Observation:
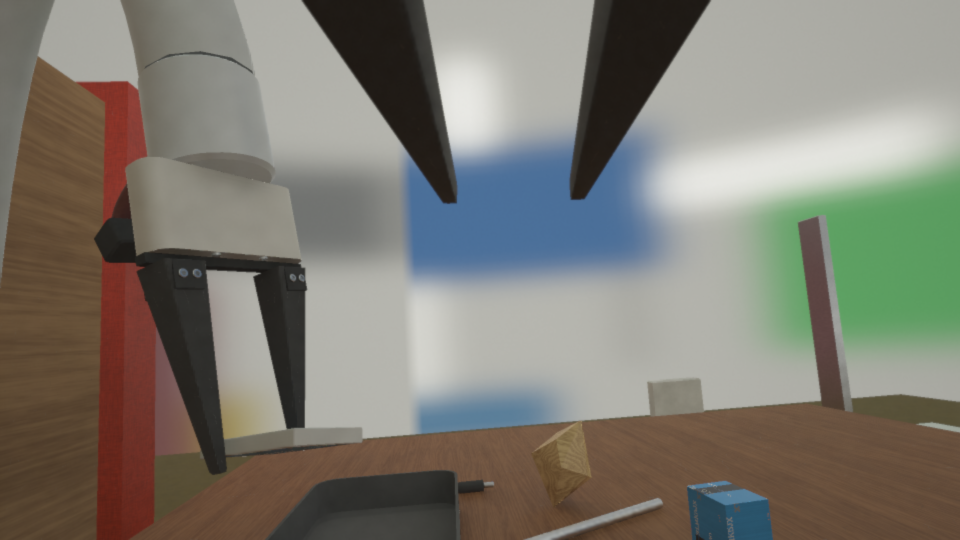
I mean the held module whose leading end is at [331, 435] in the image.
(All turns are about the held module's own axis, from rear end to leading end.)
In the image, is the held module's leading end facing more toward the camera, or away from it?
Toward
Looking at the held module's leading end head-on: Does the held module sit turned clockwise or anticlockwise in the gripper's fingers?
Clockwise
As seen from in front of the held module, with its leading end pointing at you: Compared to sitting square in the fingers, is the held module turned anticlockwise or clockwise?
Clockwise
